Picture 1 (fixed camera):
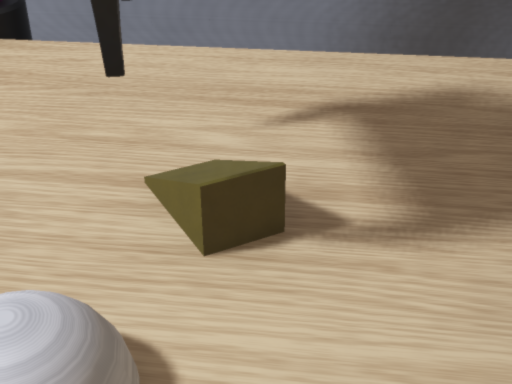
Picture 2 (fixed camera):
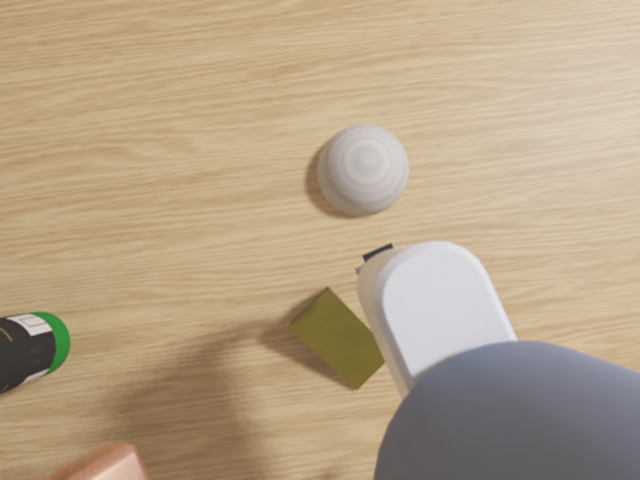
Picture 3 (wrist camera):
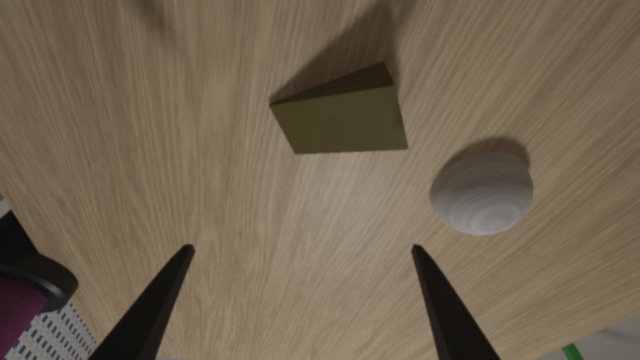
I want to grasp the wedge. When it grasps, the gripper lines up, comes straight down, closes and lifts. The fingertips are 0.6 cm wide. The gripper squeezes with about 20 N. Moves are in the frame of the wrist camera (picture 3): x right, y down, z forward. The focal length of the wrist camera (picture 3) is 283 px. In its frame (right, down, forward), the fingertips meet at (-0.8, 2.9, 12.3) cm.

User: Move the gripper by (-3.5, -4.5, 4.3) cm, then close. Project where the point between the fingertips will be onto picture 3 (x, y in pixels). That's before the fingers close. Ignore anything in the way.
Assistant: (247, 152)

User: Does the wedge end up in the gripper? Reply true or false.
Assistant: false

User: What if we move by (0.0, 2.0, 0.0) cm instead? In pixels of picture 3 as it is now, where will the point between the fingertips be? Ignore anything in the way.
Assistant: (302, 292)

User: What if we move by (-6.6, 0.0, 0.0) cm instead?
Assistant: (150, 247)

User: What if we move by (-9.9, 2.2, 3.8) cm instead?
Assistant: (132, 270)

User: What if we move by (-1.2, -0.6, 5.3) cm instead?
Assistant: (289, 217)

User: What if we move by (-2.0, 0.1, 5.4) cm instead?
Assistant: (275, 228)

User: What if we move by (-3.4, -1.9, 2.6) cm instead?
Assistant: (240, 200)

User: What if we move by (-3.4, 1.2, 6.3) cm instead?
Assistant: (256, 242)
